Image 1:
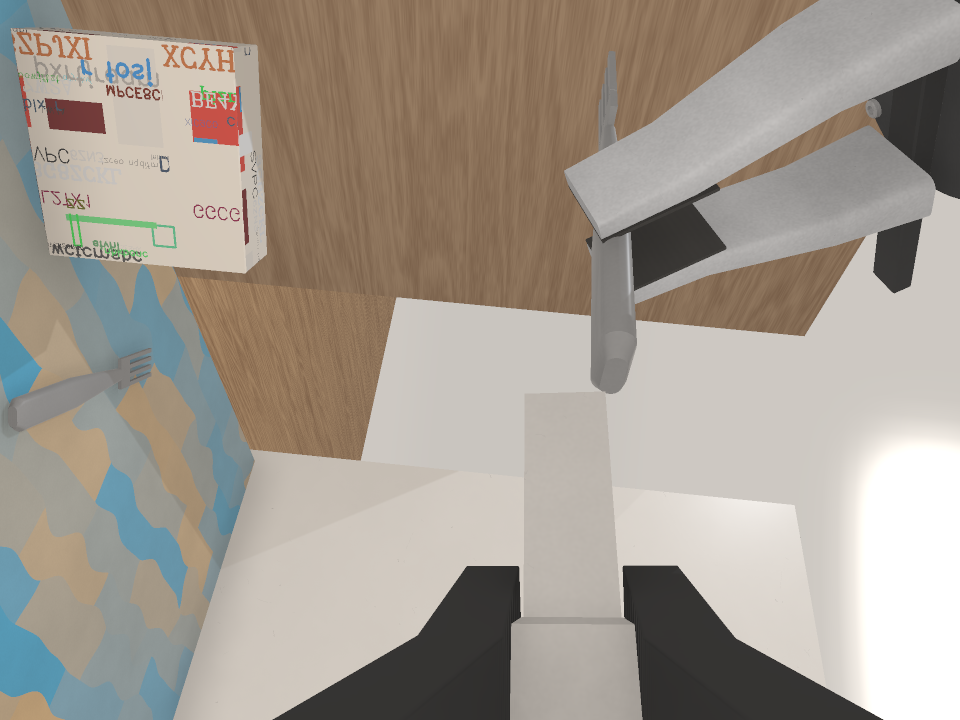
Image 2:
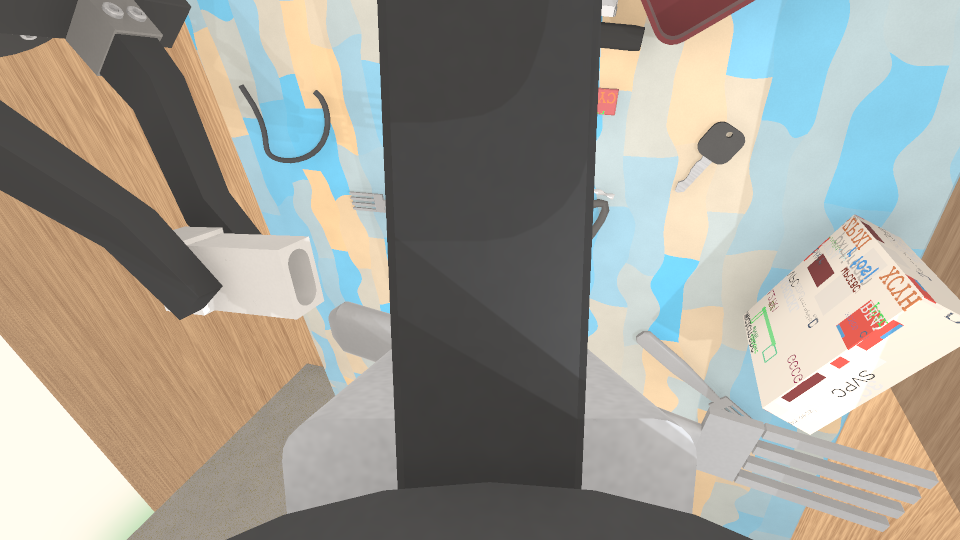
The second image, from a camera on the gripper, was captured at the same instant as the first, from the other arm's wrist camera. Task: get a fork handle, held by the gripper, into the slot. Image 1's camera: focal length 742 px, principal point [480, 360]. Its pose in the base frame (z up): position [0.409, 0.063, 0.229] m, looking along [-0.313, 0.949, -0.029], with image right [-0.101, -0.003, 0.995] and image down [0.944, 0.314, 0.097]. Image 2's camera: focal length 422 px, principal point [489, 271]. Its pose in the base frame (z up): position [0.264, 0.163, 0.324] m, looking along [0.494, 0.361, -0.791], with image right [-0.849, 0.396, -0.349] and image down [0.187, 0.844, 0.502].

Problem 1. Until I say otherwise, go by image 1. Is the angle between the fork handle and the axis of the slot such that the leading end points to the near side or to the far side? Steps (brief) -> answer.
Leading end at [613, 376]
50 mm back along its center line: [610, 229]
If it were straight, that would be at [599, 202]
The difference has a component of 25.1 px to the far side
At about 3.11 px/mm, that's 25.1 / 3.11 = 8.1 mm
Its rear end leans asin(8.1 / 50) = 9° that way, so its leading end points to the near side
Answer: Near side

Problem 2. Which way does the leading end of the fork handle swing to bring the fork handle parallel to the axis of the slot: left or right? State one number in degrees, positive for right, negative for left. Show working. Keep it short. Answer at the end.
Leading end at [613, 376]
50 mm back along its center line: [610, 229]
If it were straight, that would be at [599, 202]
The difference has a component of 10.0 px right
At about 4.24 px/mm, that's 10.0 / 4.24 = 2.4 mm
Its rear end leans asin(2.4 / 50) = 3° that way, so its leading end points left
Answer: 3

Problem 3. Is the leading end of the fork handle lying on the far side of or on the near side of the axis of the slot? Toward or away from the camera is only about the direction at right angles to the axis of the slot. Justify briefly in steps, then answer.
Image 1: leading end at [613, 376], slot at [565, 428]
Image 2: leading end at [335, 323], slot at [302, 277]
Let g be the gap along the axis, d the offset away from image 1's camera, and s the offset to the right in image 1
s ≈ 9.2 mm
In image 1 it looks 10.0 mm out along the axis: 0.86 g - 0.52 d + 0.02 s = 10.0
In image 2 it looks 12.4 mm across the axis (down is positive): 0.92 d + 0.4 s = 12.4
Solving: g = 17.1 mm, d = 9.5 mm
Answer: Far side

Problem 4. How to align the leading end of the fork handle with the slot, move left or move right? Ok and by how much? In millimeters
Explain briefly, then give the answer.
Leading end at [613, 376], slot at [565, 428]
Gap along the axis ≈ 17.2 mm
Pushed straight in, it lands at [619, 453]
Its miss has a component of 52.2 px right
Scale that way ≈ 5.68 px/mm
Offset = 52.2 / 5.68 = 9.2 mm
Answer: 9.2 mm left

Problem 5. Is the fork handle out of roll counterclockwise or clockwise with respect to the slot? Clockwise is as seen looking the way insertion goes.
Counterclockwise

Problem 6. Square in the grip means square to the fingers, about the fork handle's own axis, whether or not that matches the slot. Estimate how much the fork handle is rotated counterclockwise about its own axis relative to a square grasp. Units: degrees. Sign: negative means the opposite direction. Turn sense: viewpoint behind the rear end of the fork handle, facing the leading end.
22

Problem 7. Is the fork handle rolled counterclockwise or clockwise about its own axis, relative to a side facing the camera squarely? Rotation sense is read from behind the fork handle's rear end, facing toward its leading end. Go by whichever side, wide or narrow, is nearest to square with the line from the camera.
Counterclockwise
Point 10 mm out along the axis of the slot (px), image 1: [564, 381]
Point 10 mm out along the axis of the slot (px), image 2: [329, 279]
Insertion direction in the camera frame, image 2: [-0.95, -0.05, 0.31]
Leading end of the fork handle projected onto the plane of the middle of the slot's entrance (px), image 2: [287, 318]

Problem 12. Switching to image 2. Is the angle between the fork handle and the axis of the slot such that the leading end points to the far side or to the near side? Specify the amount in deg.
2° to the near side

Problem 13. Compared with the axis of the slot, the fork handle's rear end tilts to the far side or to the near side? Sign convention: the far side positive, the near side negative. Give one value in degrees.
2
